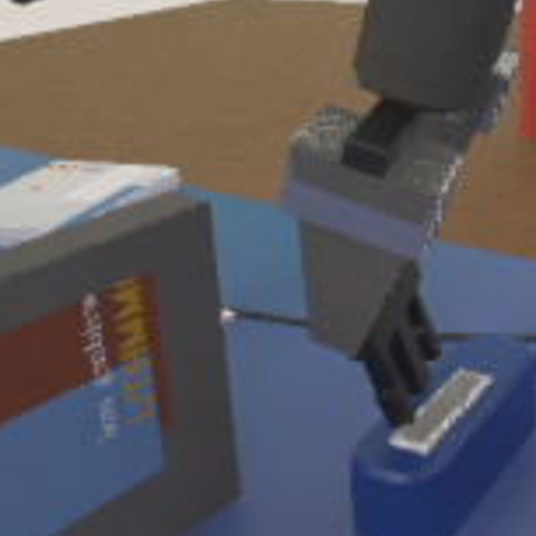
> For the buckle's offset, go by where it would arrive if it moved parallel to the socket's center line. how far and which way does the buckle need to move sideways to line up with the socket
7 mm right
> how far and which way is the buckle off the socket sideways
7 mm left
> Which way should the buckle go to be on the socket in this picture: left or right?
right
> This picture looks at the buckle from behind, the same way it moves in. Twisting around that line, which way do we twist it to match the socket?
Clockwise.
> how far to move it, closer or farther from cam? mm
closer, 4 mm
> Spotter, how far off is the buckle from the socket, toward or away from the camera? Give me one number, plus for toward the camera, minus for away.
-4 mm
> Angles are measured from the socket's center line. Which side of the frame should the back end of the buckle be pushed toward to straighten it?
Right
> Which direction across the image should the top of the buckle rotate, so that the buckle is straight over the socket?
Right
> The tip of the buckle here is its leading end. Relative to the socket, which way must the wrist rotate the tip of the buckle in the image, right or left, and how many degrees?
Left, 17 degrees
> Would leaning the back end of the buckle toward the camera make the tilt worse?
Yes
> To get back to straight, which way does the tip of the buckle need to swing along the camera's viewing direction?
Toward the camera
